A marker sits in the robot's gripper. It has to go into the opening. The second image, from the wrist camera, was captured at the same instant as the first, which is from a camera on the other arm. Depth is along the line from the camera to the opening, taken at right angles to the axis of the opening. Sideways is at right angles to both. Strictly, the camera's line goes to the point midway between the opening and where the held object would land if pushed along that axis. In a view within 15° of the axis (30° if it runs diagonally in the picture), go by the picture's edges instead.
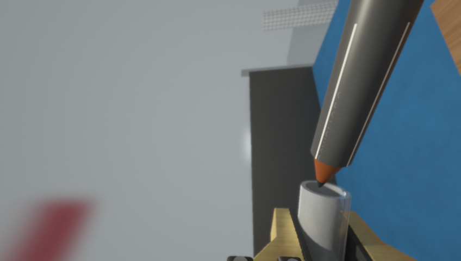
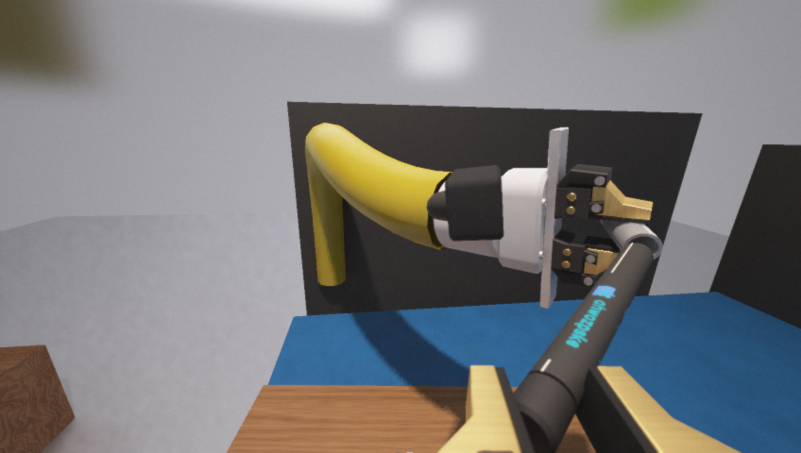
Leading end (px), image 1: (319, 186)
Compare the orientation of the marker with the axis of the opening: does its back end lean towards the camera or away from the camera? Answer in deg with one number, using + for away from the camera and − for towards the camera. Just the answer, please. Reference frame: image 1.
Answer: -25
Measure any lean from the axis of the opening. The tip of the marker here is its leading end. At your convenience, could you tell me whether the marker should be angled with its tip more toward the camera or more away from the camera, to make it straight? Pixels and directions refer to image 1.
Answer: Toward
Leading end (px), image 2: (642, 245)
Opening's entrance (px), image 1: (324, 188)
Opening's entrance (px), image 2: (642, 248)
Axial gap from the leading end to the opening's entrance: 0.9 mm
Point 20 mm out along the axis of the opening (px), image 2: (659, 268)
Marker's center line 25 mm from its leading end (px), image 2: (631, 263)
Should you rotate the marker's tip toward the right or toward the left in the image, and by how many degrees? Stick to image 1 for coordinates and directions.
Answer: Toward the right, 9°
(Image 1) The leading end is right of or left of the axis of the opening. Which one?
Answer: Left
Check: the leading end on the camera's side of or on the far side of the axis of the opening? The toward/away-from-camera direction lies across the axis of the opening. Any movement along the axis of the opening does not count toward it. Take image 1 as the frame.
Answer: Camera's side
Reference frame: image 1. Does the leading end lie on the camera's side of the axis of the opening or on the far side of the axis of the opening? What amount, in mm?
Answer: 1.3 mm to the camera's side
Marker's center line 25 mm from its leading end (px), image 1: (340, 127)
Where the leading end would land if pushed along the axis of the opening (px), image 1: (319, 188)
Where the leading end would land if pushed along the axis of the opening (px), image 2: (642, 244)
